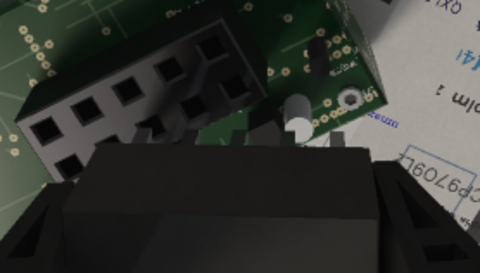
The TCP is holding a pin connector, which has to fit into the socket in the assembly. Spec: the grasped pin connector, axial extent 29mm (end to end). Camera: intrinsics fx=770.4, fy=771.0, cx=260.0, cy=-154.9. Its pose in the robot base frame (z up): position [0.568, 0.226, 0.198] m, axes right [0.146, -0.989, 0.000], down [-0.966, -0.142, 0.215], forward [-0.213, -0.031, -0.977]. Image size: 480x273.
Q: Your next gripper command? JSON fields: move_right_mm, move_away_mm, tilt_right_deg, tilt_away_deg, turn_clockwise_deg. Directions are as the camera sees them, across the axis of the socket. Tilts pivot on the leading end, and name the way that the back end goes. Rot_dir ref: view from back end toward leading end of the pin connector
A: {"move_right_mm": -17.9, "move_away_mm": -4.6, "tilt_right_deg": 5, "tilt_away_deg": 6, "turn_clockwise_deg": -27}
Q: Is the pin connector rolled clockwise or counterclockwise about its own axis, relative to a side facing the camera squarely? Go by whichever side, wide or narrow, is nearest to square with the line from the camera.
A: counterclockwise
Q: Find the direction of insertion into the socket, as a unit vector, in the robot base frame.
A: [0.00, 0.00, -1.00]
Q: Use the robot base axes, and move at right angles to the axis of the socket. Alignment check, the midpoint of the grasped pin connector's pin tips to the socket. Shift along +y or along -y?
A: +y
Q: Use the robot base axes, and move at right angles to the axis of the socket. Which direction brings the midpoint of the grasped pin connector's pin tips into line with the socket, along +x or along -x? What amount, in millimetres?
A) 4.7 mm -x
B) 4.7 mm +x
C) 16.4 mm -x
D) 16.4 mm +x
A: B
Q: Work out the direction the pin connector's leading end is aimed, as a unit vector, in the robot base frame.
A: [-0.10, -0.08, -0.99]
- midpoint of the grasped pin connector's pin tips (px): (240,159)
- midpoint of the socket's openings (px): (140,110)
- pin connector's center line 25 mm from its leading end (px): (223,254)
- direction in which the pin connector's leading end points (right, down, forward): [0.07, -0.11, 0.99]
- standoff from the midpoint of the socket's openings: 2.9 mm
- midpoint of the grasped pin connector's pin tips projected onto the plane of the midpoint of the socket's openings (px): (241,148)
